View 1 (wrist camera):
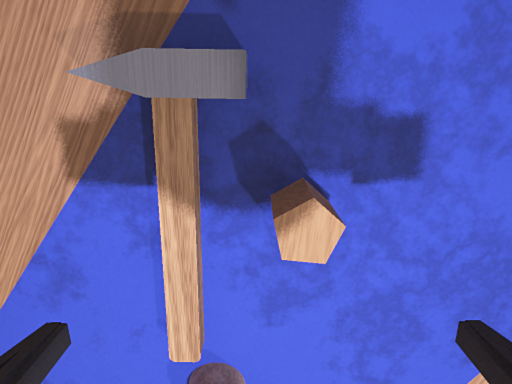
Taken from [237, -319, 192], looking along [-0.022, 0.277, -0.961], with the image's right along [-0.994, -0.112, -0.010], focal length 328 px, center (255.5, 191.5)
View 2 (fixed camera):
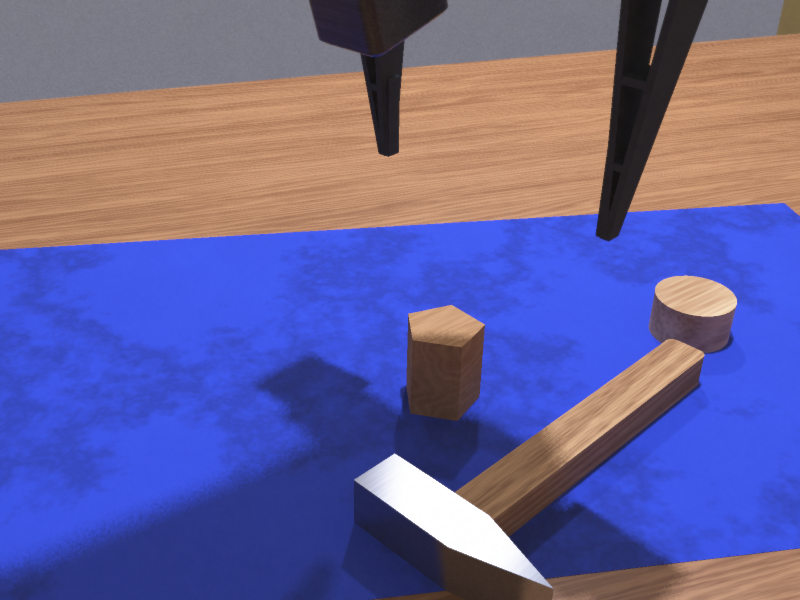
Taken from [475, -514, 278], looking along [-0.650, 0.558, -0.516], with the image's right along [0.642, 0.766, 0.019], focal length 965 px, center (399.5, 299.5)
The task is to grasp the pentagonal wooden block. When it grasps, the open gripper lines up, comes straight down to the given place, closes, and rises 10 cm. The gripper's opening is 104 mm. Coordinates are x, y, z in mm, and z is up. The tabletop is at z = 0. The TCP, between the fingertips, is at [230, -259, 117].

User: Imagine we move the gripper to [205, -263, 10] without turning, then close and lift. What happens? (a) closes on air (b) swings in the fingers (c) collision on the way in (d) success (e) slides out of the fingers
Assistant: d

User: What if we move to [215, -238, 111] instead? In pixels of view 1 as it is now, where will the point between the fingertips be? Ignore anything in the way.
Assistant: [299, 376]

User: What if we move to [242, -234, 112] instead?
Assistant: [210, 383]

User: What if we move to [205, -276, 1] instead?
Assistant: [304, 178]

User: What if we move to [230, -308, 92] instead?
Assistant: [280, 136]
